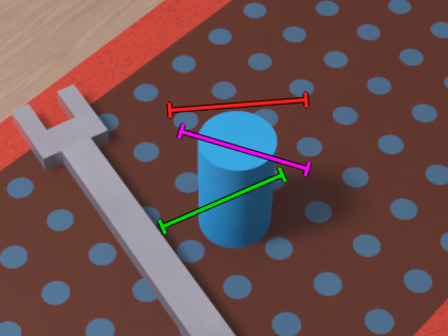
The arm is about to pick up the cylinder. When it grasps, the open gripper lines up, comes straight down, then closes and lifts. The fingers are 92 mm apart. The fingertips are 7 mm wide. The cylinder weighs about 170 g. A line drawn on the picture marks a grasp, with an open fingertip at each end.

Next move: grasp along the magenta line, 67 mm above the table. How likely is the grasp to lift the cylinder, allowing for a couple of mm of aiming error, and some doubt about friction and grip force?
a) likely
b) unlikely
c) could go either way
a
